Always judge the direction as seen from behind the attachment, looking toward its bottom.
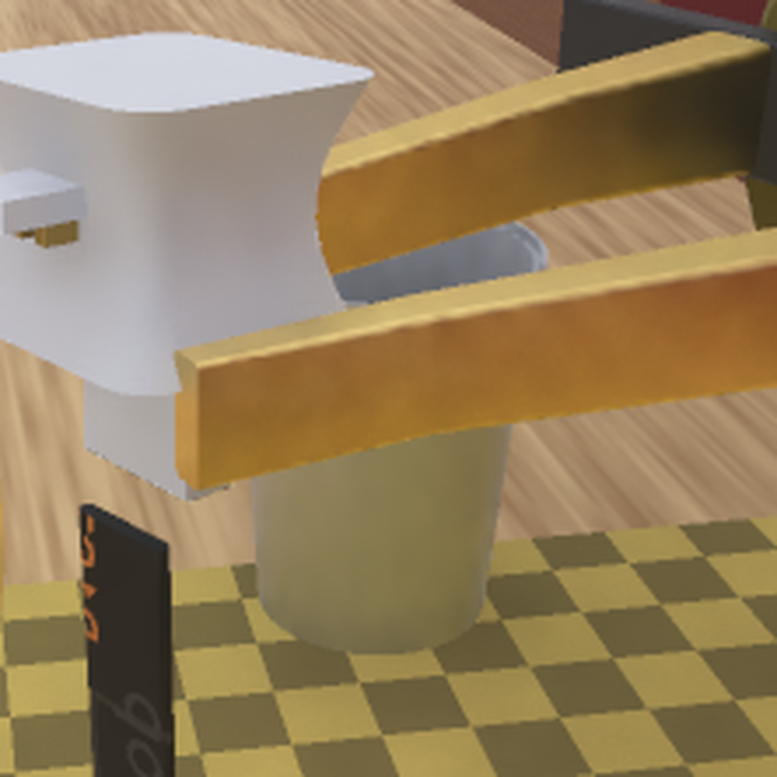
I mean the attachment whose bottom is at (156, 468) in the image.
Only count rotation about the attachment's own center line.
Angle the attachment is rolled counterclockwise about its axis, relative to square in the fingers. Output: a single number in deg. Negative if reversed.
10

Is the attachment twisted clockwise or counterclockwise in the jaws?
Counterclockwise
